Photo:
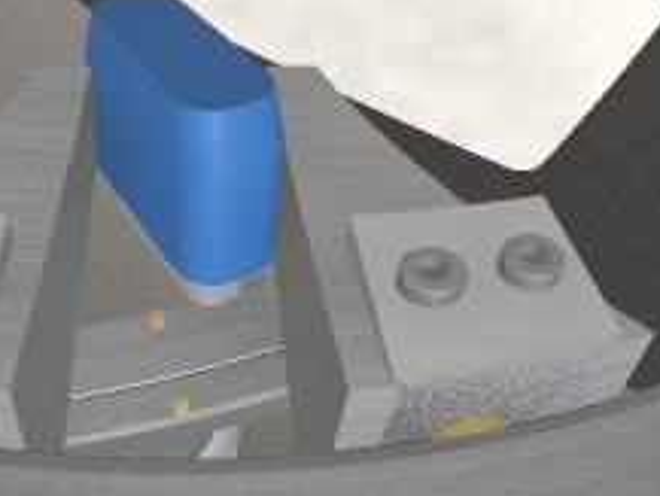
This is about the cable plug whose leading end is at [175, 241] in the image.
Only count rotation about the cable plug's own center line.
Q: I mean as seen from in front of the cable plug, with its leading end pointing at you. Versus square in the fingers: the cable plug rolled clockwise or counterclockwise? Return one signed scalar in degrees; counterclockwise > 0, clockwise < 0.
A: -28
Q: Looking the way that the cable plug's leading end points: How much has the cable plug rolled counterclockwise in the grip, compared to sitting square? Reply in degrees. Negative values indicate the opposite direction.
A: 28
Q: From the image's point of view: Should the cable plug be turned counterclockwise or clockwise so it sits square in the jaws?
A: Clockwise
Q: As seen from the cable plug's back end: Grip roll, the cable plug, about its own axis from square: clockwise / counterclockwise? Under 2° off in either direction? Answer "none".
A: Counterclockwise
